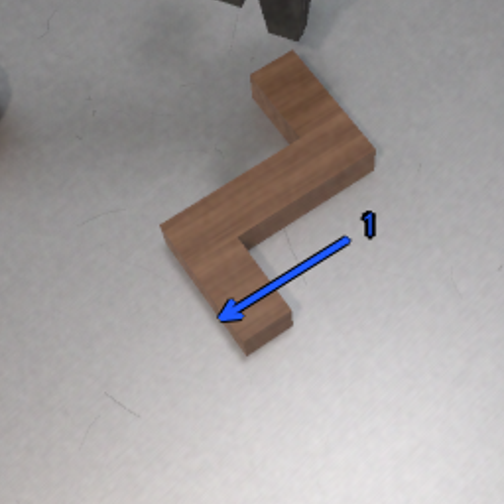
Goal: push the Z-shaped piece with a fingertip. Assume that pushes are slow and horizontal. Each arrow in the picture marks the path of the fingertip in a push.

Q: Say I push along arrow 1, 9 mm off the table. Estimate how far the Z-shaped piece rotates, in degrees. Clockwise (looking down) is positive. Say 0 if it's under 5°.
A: 17
